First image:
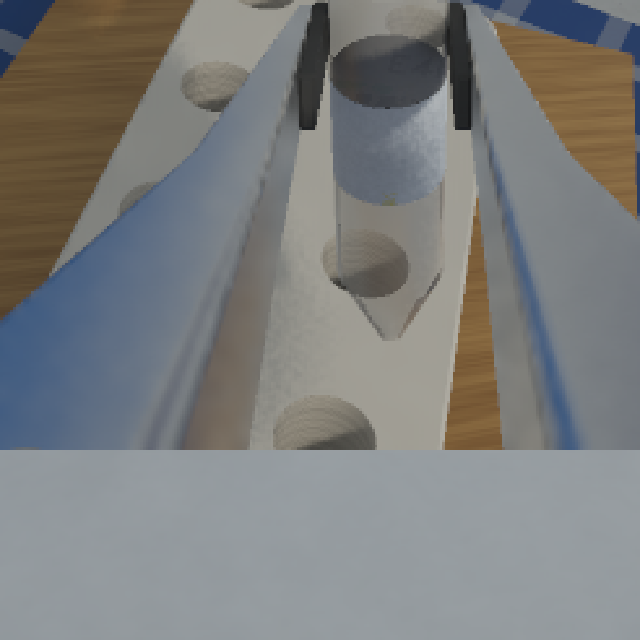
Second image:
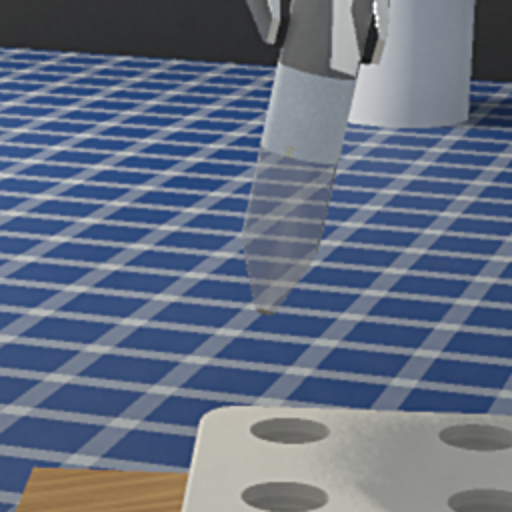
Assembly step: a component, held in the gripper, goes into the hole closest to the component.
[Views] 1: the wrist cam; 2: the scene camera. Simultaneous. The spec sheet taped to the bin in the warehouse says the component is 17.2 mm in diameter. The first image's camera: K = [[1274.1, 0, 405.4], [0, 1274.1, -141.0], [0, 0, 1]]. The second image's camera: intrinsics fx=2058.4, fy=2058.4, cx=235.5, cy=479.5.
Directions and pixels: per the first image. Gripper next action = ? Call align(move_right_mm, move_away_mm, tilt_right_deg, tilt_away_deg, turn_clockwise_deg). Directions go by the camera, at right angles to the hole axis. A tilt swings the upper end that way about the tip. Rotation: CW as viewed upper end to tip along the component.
align(-6.4, -1.9, 10, 2, 0)
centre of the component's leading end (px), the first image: (390, 330)
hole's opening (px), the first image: (324, 439)
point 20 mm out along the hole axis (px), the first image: (343, 362)
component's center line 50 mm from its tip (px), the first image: (388, 93)
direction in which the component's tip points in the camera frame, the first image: [0.00, 0.88, 0.48]
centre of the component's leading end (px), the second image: (264, 312)
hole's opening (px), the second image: (290, 430)
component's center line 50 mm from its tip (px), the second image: (313, 90)
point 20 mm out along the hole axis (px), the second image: (292, 346)
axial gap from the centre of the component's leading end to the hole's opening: 0.0282 m
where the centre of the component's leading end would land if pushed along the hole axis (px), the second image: (261, 431)
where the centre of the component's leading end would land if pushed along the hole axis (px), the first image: (362, 440)
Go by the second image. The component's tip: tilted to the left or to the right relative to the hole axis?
left
